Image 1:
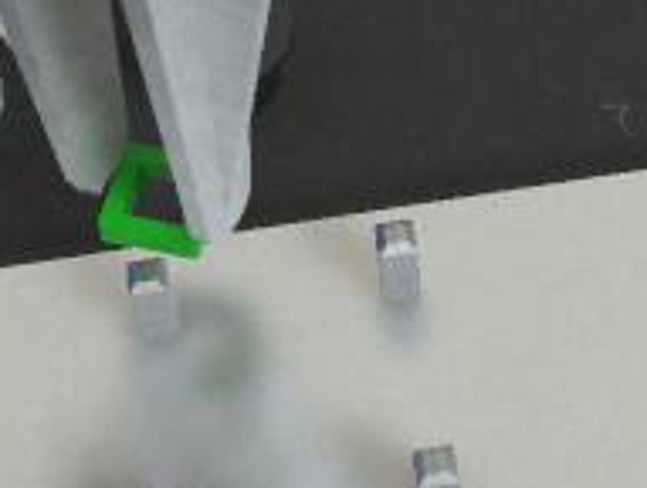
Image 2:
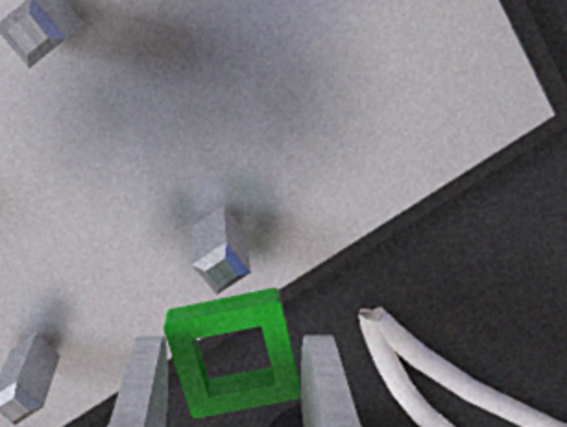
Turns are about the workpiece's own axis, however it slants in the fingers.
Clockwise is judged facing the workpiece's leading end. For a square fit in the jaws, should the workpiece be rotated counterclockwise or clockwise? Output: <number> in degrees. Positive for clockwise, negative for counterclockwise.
-13

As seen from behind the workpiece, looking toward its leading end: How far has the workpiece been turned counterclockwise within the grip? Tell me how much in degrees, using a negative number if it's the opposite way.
13

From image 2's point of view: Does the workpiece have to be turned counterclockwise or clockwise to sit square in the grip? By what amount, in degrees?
Clockwise, 13°

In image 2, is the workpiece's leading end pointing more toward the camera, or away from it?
Away

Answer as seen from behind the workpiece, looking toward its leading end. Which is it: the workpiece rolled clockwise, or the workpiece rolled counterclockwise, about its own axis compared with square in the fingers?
Counterclockwise
